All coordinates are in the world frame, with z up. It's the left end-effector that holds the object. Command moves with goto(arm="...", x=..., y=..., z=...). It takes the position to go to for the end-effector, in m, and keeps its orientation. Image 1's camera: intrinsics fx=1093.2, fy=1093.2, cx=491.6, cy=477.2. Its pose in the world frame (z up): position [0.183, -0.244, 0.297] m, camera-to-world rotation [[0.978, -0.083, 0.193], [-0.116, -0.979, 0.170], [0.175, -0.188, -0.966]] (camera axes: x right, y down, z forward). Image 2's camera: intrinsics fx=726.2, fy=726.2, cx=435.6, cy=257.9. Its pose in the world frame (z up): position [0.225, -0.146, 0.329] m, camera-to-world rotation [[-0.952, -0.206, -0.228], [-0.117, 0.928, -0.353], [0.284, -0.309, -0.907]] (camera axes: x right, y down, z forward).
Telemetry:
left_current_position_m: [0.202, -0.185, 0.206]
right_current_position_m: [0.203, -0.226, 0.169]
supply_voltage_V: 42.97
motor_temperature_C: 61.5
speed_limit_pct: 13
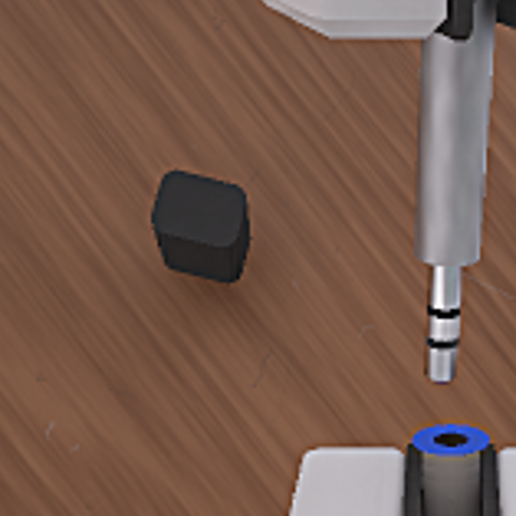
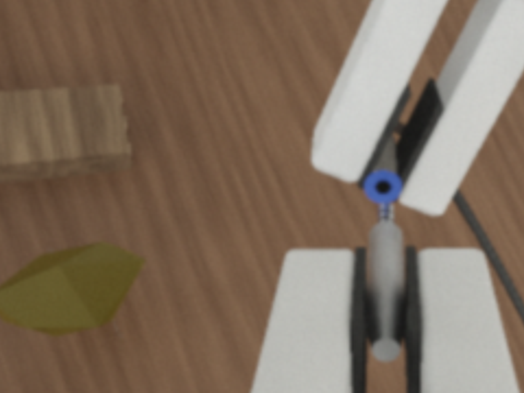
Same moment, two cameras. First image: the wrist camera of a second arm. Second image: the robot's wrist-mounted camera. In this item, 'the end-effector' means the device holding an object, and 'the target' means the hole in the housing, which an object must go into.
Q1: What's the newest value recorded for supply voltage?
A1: 42.97 V
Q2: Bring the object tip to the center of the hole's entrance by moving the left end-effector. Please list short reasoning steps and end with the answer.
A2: Now at [0.202, -0.185, 0.206]
Move by [0.001, -0.006, -0.003]
x: 0.202 + 0.001 = 0.203
y: -0.185 - 0.006 = -0.191
z: 0.206 - 0.003 = 0.203
=> goto(arm="left", x=0.203, y=-0.191, z=0.203)
